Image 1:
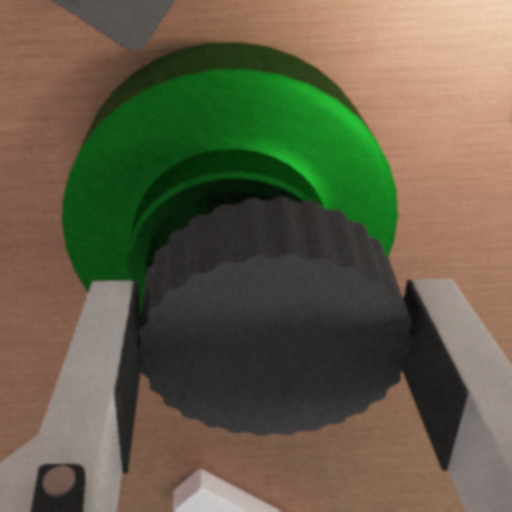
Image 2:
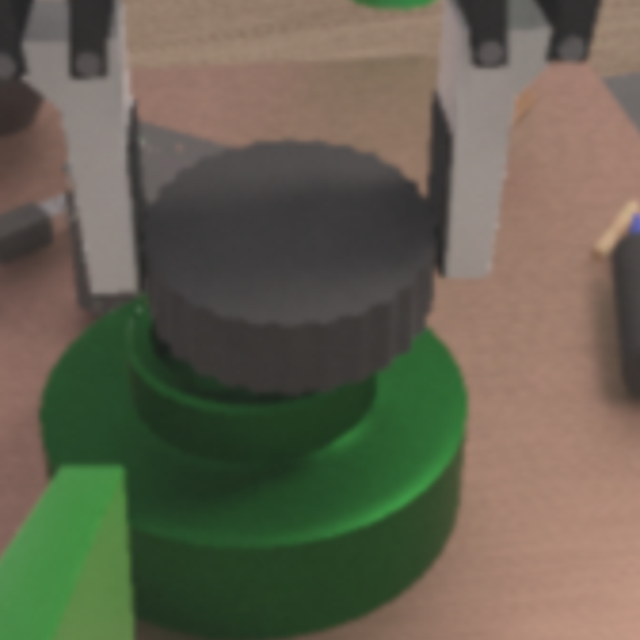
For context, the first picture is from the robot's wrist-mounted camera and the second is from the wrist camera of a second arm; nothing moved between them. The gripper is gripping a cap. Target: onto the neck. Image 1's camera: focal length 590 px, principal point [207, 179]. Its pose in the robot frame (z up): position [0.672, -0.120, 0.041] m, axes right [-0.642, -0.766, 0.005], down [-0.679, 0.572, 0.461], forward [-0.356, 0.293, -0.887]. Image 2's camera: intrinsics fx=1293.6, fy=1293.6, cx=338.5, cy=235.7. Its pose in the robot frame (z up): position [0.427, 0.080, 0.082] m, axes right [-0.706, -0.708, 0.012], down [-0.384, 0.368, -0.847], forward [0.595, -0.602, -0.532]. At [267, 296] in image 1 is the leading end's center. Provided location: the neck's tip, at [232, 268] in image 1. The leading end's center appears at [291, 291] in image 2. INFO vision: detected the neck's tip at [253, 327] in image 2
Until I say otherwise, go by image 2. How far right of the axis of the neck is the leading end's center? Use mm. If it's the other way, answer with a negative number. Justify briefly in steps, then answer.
Leading end at [291, 291], neck at [253, 327]
Gap along the axis ≈ 10.0 mm
Pushed straight on, it lands at [291, 329]
Its miss has a component of 38.5 px right
Scale that way ≈ 4.64 px/mm
Offset = 38.5 / 4.64 = 8.3 mm
Final answer: 8.3
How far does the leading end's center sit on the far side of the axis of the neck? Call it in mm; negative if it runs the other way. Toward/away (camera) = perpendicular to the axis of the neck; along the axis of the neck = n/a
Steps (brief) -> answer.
Image 2: leading end at [291, 291], neck at [253, 327]
Image 1: leading end at [267, 296], neck at [232, 268]
Let g be the gap along the axis, d the offset away from image 2's camera, and s the offset to the right in image 2
s ≈ 8.3 mm
In image 2 it looks 7.5 mm out along the axis: 0.81 g + 0.59 d - 0.01 s = 7.5
In image 1 it looks 7.3 mm out along the axis: 0.59 g - 0.8 d + 0.09 s = 7.3
Solving: g = 10.0 mm, d = -0.8 mm
Final answer: -0.8
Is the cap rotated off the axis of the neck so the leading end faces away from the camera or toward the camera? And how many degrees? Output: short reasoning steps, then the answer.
Leading end at [291, 291]
10 mm back along its center line: [290, 255]
If it were straight, that would be at [291, 251]
The difference has a component of 3.4 px toward the camera
At about 2.63 px/mm, that's 3.4 / 2.63 = 1.3 mm
Its back end leans asin(1.3 / 10) = 7° that way, so its leading end points away from the camera
Final answer: 7 deg away
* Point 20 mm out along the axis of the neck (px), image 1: [235, 320]
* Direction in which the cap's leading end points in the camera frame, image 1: [0.01, -0.57, 0.82]
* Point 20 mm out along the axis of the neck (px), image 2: [251, 250]
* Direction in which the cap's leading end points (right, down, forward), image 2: [-0.01, 0.77, 0.64]
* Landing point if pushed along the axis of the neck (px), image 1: [264, 271]
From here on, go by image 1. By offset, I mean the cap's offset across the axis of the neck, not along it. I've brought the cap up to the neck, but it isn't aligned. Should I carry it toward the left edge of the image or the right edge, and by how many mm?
The left edge, 8.1 mm
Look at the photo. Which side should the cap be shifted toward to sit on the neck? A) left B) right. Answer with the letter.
A
